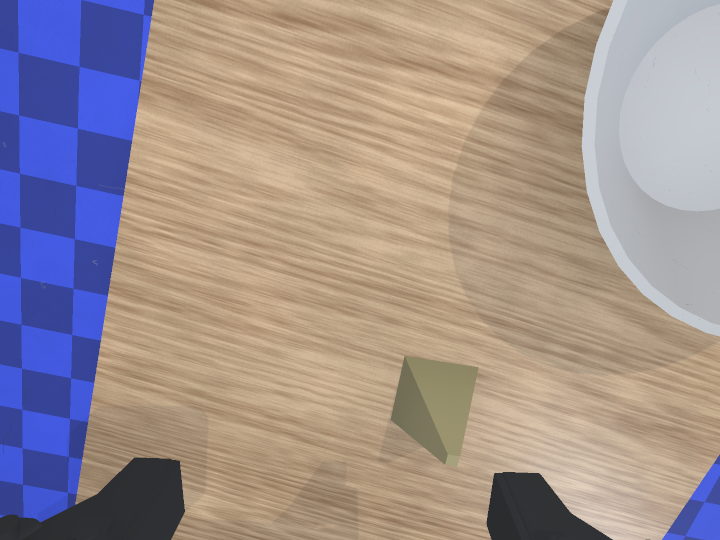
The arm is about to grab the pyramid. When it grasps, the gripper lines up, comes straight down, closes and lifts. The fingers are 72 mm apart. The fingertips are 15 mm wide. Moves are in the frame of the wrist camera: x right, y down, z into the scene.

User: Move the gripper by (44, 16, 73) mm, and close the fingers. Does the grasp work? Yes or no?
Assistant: Yes

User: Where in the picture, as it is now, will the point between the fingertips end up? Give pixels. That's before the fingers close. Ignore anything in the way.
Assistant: (454, 435)

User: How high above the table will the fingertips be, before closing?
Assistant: 25 mm

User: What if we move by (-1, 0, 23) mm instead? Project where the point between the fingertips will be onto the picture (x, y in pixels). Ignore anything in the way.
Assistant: (336, 448)

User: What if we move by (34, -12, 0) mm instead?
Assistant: (483, 442)

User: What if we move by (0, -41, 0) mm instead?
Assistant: (336, 316)

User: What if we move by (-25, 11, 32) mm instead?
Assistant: (264, 469)

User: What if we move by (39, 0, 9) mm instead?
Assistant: (488, 473)
